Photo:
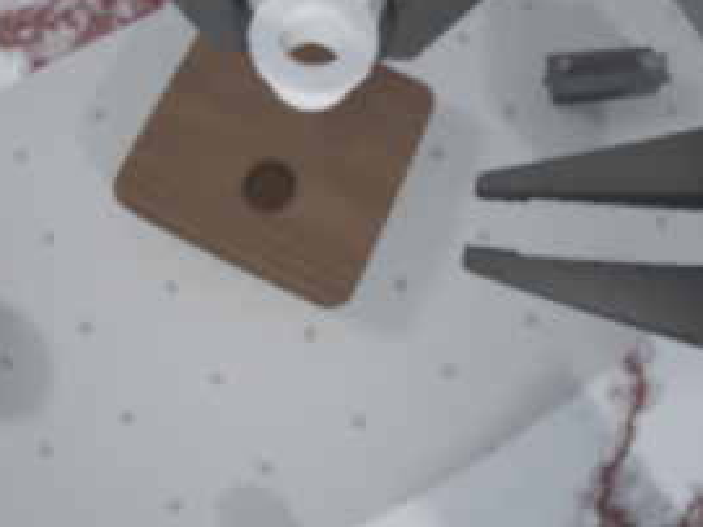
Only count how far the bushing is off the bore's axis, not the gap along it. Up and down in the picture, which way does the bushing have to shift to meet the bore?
Down
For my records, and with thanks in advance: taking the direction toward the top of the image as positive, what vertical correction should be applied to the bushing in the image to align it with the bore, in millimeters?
-5.7 mm
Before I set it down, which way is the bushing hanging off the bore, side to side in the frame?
Right
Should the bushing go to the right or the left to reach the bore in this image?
The left
